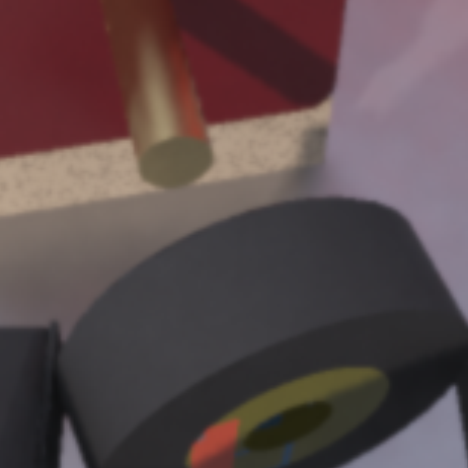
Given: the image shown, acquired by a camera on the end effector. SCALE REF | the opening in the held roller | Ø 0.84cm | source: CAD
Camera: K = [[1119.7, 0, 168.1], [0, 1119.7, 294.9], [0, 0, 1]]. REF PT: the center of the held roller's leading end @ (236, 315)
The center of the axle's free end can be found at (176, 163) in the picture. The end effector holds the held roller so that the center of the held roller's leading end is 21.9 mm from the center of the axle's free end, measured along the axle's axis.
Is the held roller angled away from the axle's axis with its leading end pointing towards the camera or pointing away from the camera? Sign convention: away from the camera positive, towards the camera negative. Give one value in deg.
-6
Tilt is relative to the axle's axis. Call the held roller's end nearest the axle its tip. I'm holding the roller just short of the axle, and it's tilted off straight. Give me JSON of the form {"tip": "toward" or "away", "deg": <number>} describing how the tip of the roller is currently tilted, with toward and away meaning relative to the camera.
{"tip": "toward", "deg": 6}
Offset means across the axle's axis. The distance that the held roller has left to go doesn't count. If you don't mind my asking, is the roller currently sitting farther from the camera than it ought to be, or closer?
closer
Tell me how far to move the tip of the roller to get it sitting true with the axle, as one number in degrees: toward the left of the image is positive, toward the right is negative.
-9°
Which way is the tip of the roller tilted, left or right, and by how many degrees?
Left, 9 degrees
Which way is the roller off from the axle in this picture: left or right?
right
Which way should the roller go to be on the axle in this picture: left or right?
left
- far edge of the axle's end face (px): (182, 186)
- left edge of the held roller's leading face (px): (58, 388)
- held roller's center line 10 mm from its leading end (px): (280, 409)
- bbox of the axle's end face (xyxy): [138, 136, 213, 188]
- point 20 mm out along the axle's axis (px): (215, 321)
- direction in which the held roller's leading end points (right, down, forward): [-0.35, -0.81, 0.47]
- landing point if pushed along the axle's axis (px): (190, 138)
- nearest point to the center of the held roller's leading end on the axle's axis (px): (219, 338)
